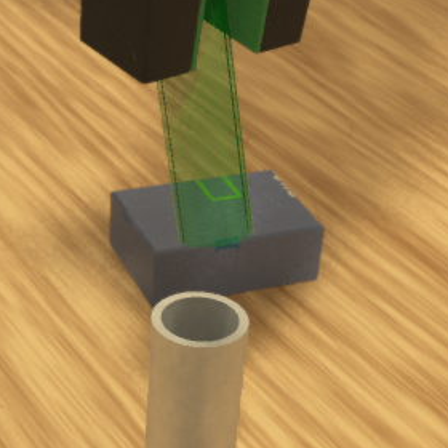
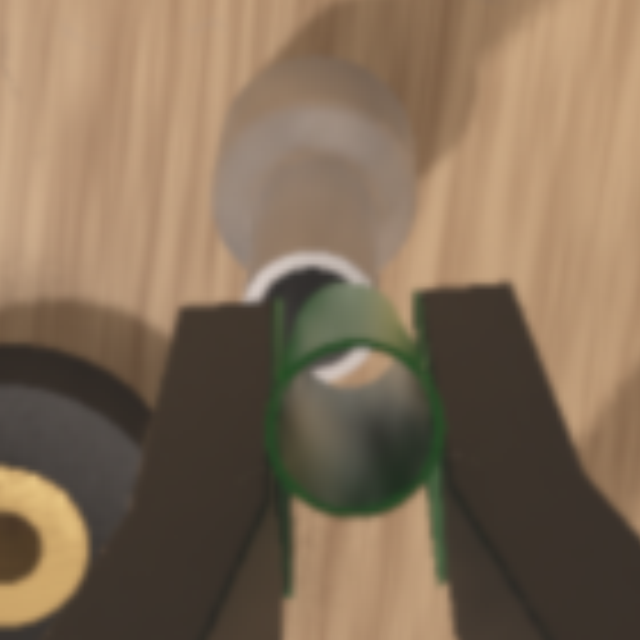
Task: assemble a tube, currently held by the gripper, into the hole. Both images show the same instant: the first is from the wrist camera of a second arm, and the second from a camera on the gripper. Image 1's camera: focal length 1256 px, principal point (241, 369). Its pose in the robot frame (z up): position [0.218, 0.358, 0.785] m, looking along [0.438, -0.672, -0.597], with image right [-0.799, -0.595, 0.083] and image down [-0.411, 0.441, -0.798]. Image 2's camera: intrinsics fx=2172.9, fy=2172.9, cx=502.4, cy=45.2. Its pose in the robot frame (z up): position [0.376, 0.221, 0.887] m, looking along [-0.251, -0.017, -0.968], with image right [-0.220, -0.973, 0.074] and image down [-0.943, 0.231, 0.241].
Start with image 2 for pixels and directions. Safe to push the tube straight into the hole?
Not yet. Swing the tube's rear end 17.8° away from the camera, pivoting on its tip. Move the tube 3.6 mm left and 2.3 mm away from the camera. Then slide it straight in.
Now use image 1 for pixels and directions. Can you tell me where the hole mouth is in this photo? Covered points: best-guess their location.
(200, 318)
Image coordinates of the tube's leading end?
(216, 235)
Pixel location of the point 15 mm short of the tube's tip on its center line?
(201, 126)
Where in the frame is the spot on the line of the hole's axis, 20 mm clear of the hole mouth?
(210, 191)
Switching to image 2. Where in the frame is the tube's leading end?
(349, 337)
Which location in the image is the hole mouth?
(311, 318)
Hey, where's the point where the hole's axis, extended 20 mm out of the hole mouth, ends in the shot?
(308, 399)
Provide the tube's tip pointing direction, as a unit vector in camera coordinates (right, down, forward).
[-0.07, 0.07, 0.99]
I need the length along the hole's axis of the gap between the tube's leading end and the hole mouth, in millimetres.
11.1 mm
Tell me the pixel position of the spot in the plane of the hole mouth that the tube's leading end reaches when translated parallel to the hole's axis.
(348, 295)
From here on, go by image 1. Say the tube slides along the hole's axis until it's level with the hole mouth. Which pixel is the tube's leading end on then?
(210, 302)
